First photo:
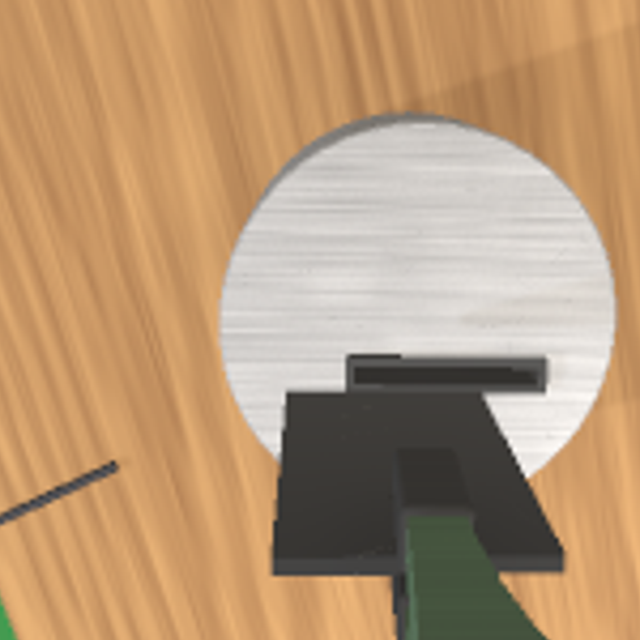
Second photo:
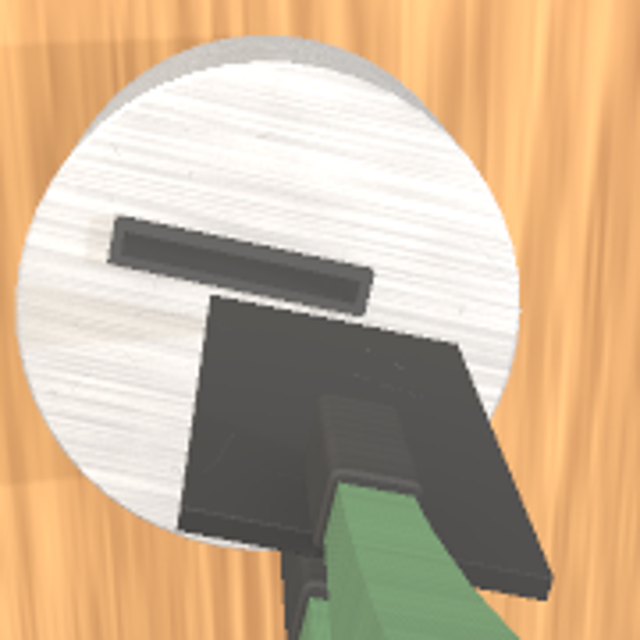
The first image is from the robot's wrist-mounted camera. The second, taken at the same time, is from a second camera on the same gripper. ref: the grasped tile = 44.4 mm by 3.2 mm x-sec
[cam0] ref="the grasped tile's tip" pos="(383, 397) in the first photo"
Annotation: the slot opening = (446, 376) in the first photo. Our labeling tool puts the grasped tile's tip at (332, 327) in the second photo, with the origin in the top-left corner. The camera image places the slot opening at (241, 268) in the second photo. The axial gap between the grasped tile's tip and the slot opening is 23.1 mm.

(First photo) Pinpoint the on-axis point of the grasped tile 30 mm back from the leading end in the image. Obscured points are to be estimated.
(391, 438)
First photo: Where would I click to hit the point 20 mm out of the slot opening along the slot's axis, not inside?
(455, 399)
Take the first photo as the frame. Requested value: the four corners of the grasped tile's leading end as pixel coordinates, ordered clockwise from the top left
(286, 391), (480, 390), (479, 403), (286, 404)
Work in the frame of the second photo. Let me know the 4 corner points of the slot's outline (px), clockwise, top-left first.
(124, 231), (361, 281), (355, 304), (120, 255)
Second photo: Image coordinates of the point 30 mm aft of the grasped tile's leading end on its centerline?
(340, 382)
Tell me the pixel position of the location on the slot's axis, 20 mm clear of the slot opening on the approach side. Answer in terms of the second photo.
(240, 296)
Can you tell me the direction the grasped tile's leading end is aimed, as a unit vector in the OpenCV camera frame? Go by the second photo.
[0.02, -0.39, 0.92]
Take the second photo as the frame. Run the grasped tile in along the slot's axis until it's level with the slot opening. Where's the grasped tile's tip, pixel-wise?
(326, 292)
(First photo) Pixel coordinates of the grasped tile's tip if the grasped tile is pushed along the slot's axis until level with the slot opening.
(379, 371)
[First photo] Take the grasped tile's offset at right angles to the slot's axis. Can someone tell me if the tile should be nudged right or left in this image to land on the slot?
It should be nudged right.
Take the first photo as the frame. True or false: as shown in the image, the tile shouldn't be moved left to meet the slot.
True
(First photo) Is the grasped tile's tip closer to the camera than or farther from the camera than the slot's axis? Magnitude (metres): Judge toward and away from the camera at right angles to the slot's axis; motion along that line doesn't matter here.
Closer, 0.0061 m
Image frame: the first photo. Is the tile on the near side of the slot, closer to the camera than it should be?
Yes
